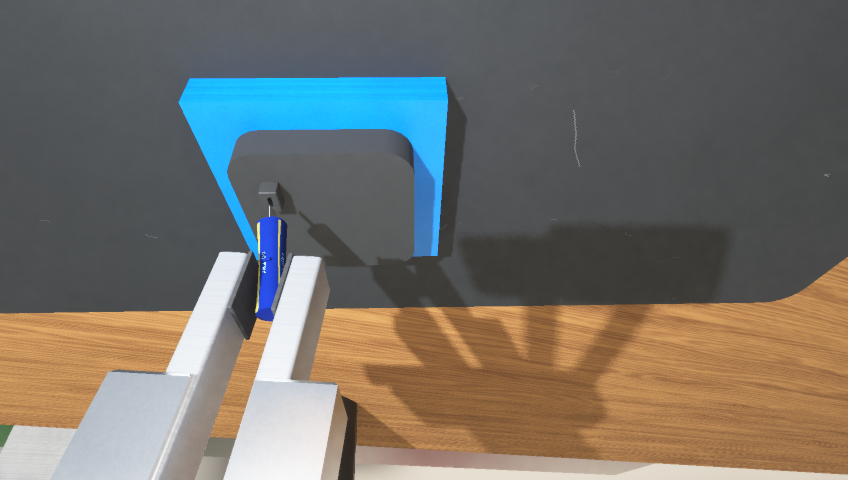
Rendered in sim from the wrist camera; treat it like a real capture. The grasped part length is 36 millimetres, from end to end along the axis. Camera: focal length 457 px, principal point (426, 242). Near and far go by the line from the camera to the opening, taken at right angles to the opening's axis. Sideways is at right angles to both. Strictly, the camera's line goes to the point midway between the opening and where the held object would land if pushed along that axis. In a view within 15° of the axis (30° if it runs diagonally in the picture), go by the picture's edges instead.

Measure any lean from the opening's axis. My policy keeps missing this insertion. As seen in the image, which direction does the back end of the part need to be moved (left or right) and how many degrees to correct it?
Left, 9 degrees
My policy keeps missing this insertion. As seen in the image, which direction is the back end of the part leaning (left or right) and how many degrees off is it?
Right, 9 degrees
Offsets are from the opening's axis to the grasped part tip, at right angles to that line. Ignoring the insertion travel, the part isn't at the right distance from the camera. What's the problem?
It's too close to the camera.
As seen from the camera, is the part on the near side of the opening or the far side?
near
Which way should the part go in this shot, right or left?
It should go left.
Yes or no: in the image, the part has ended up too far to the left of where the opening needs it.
No
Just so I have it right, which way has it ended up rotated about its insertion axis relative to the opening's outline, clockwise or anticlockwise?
Anticlockwise
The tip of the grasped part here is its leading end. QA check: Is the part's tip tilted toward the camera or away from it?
The tip is tilted 2° toward the camera.
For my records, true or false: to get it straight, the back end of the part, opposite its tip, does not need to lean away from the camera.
True
